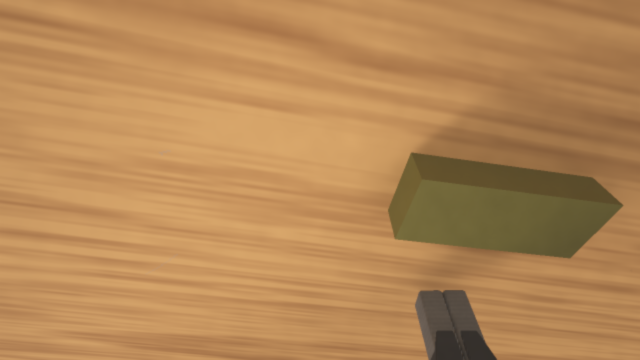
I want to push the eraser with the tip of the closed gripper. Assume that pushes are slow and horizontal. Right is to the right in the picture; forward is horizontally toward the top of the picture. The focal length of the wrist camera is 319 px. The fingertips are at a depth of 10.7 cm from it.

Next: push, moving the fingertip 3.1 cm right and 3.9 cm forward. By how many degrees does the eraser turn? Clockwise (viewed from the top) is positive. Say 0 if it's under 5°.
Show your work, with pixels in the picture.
The push goes from (439, 297) to (592, 214).
In the picture, it goes mostly right.
The center of mass is at (494, 208).
The push's line passes below the center of mass.
Pushing right, below the center of mass, turns it counterclockwise.
Answer: -31

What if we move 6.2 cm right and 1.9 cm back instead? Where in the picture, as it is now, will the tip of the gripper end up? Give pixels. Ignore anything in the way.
(594, 325)

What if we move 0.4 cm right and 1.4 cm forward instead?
(462, 272)

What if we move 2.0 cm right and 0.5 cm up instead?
(506, 312)
